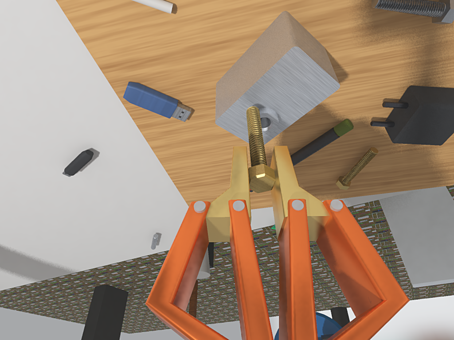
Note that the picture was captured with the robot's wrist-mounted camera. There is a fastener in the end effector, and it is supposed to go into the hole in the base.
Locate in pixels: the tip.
[252, 111]
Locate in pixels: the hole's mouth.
[263, 124]
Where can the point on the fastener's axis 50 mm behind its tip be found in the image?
[260, 174]
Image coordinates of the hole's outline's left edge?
[256, 125]
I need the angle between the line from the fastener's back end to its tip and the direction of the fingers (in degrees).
5 degrees
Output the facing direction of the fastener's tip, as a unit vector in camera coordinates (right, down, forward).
[-0.01, -0.73, 0.68]
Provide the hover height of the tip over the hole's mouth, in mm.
1.8 mm
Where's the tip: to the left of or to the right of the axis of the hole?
left
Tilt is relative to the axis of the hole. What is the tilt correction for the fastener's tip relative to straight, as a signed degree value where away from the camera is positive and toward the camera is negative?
-5°
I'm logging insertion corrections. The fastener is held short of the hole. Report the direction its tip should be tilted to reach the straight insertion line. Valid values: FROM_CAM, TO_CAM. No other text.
TO_CAM
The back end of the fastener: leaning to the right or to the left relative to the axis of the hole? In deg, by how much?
right, 1 degree
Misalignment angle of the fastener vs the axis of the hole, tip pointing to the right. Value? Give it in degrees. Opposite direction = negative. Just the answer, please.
-1
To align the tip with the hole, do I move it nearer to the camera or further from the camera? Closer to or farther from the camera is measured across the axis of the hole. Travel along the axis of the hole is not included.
further
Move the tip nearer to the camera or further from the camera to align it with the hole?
further
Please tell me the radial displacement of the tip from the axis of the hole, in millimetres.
14.6 mm
